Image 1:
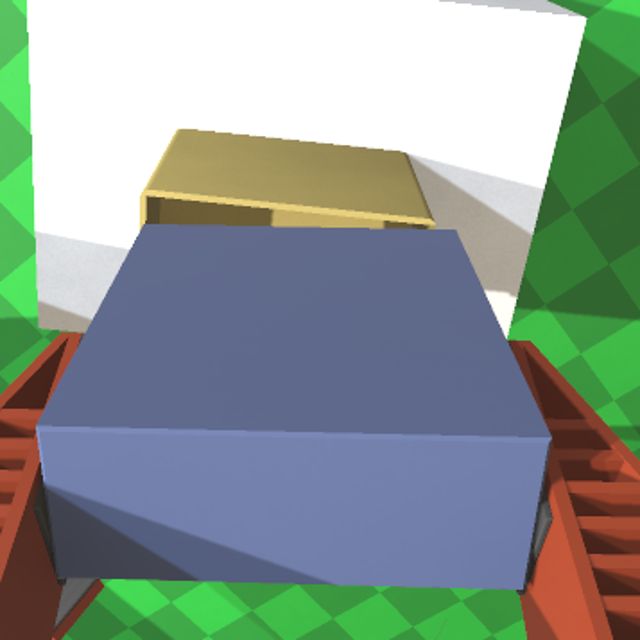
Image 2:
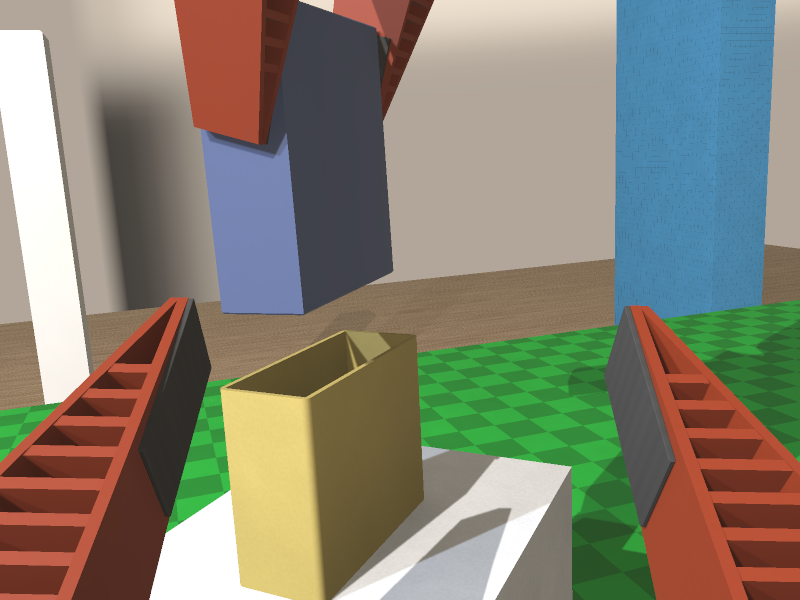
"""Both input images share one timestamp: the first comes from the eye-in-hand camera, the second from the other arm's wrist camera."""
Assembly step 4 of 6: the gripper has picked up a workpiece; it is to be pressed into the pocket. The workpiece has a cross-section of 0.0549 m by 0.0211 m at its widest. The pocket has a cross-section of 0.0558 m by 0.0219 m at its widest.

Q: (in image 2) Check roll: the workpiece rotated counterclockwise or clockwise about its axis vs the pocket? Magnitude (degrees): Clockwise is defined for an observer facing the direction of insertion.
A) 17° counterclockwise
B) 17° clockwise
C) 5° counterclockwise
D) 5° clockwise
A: C
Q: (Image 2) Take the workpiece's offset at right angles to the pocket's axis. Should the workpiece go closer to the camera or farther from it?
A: Closer
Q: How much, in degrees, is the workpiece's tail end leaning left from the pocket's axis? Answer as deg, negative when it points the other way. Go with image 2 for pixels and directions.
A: 1
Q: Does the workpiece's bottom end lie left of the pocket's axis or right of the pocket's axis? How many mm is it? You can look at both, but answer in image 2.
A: Left, 1.6 mm
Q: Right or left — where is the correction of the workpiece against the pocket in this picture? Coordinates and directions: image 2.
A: Right
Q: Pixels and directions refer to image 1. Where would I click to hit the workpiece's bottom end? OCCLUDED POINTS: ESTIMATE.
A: [298, 281]
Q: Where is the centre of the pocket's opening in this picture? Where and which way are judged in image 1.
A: [283, 262]
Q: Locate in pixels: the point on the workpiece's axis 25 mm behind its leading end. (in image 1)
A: [296, 343]
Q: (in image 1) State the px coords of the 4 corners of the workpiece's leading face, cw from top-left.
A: [146, 225], [452, 231], [442, 334], [153, 328]
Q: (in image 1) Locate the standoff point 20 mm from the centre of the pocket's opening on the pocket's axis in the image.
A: [280, 304]
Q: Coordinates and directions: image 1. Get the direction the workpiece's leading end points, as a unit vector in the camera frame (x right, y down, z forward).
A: [0.03, -0.44, 0.90]
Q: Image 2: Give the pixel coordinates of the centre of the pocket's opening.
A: [328, 359]
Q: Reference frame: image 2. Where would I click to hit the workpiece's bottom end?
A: [317, 291]
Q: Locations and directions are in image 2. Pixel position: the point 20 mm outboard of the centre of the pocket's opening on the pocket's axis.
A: [323, 282]
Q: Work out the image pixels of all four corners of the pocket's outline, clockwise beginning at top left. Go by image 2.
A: [224, 388], [345, 331], [412, 335], [305, 397]
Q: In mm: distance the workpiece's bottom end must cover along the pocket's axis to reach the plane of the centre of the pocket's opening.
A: 17.1 mm
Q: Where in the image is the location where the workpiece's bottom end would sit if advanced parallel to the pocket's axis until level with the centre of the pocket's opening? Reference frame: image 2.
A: [322, 355]
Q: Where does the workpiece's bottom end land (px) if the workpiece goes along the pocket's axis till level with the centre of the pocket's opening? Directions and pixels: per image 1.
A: [298, 246]
